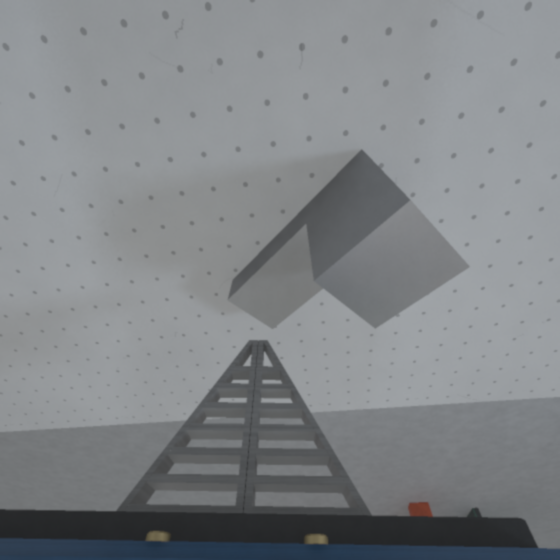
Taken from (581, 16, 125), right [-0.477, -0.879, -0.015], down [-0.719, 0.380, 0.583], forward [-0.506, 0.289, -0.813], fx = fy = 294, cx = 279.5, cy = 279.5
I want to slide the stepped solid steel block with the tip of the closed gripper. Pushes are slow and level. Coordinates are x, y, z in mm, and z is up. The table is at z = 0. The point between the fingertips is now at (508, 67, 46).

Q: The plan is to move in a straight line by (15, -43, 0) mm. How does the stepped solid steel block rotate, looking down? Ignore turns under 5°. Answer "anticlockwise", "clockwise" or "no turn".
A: no turn

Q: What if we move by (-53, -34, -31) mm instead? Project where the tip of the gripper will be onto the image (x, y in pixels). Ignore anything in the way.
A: (368, 340)

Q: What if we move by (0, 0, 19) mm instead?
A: (254, 387)

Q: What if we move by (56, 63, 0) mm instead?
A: (26, 304)

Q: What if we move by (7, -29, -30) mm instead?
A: (312, 261)

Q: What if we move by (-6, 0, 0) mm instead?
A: (266, 353)

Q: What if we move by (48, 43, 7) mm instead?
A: (71, 313)

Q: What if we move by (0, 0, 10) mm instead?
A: (256, 365)

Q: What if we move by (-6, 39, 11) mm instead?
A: (182, 403)
